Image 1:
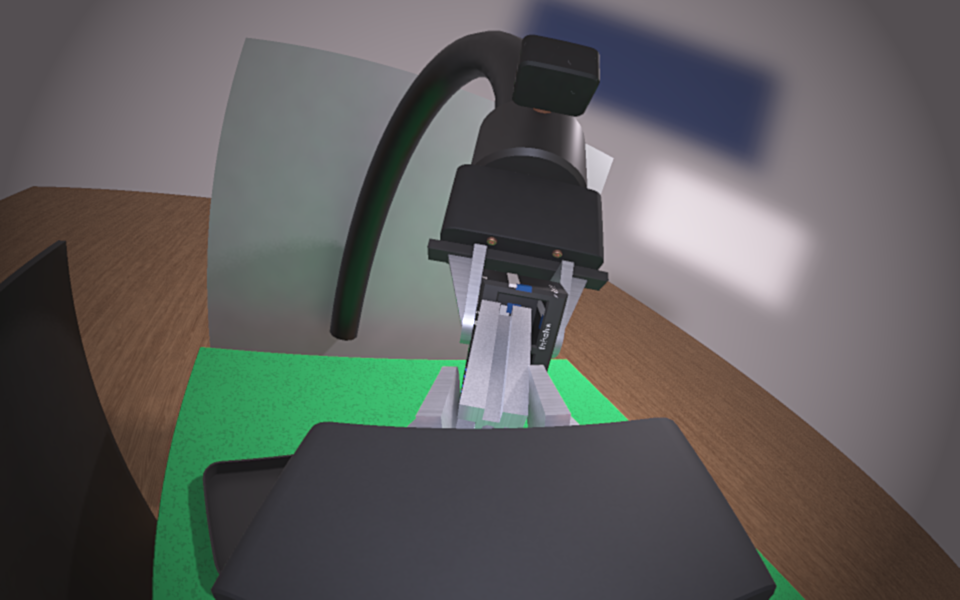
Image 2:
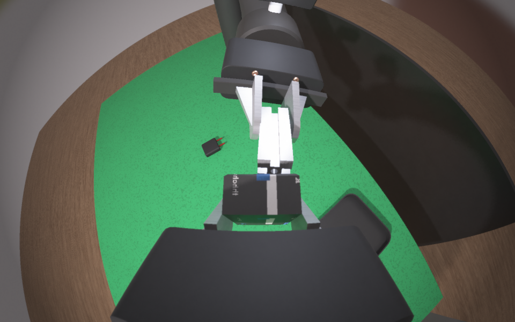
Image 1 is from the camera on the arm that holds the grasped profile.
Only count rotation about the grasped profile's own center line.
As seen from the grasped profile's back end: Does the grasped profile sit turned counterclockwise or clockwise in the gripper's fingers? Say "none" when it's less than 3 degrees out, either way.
clockwise

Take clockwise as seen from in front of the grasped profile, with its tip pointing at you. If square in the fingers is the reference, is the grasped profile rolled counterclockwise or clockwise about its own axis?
counterclockwise

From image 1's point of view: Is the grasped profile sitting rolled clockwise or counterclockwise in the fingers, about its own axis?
clockwise
